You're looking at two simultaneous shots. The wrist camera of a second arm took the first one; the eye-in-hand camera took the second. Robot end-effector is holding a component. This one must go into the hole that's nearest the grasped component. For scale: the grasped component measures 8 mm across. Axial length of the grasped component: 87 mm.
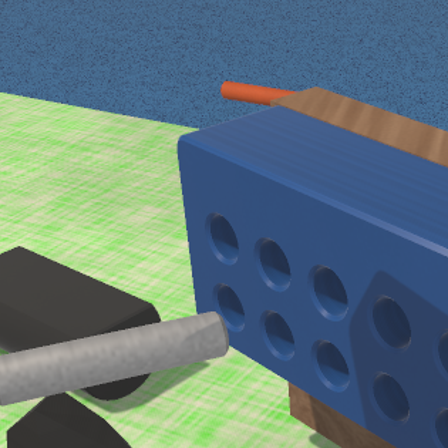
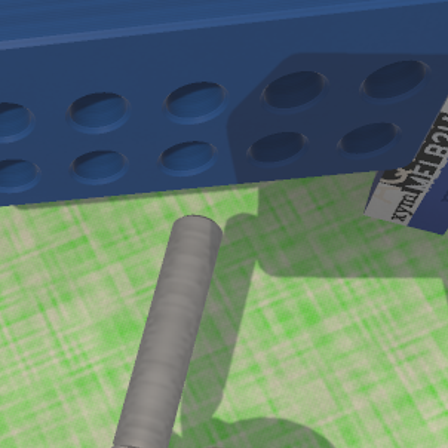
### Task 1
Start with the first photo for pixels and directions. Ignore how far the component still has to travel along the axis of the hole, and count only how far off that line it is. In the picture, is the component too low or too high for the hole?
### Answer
It's too high in the picture.

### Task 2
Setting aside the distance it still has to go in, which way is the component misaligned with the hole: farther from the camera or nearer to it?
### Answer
Farther

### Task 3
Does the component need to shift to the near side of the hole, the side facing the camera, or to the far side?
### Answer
near

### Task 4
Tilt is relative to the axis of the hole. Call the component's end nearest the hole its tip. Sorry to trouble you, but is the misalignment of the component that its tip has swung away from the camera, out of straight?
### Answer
No

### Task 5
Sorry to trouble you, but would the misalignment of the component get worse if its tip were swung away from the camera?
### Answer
No

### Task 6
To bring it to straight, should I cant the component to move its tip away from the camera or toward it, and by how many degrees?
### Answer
Tip away from the camera, 15°

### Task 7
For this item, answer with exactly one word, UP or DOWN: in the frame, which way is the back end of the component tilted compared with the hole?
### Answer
UP
